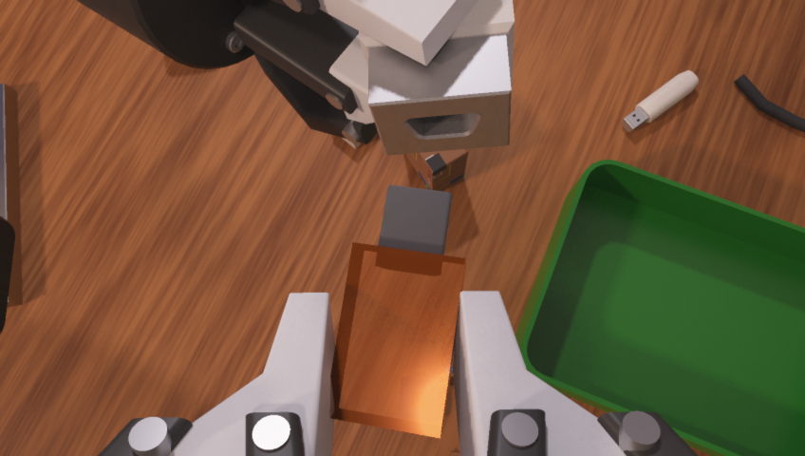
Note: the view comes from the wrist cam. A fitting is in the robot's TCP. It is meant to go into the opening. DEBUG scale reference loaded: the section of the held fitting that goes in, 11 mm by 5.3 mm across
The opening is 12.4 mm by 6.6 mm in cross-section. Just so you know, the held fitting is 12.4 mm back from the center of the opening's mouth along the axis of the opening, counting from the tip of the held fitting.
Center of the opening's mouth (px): [443, 127]
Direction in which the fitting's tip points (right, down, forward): [0.15, -0.98, 0.14]
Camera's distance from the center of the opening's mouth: 11.3 cm
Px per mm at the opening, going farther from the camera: 3.0
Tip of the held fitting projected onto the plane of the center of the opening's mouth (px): [419, 129]
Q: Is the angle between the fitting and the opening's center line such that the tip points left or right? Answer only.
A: Right
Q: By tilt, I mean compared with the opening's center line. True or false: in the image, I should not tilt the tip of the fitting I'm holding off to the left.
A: False
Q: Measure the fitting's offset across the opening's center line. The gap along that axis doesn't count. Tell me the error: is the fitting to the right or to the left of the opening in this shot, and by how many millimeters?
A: To the left, 4.2 millimeters
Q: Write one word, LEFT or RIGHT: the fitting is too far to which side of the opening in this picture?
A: LEFT
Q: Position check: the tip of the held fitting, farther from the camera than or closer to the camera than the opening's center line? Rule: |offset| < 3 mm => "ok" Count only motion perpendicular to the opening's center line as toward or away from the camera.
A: ok
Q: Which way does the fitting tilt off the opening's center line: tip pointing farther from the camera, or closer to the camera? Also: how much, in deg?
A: Closer, 14°
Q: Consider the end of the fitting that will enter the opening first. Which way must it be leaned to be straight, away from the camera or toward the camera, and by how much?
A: Away from the camera, 14°
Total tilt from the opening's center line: 17°
